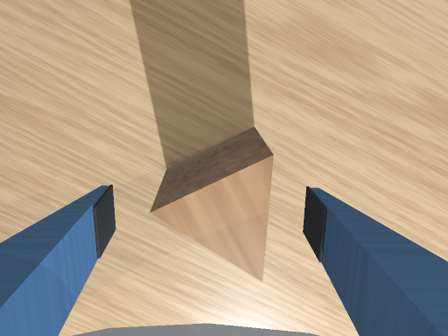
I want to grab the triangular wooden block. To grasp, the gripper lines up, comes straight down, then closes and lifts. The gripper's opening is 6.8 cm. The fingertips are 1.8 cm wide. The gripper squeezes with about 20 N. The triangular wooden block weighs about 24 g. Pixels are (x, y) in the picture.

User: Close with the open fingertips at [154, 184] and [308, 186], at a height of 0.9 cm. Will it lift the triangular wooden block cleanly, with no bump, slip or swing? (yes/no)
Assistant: yes
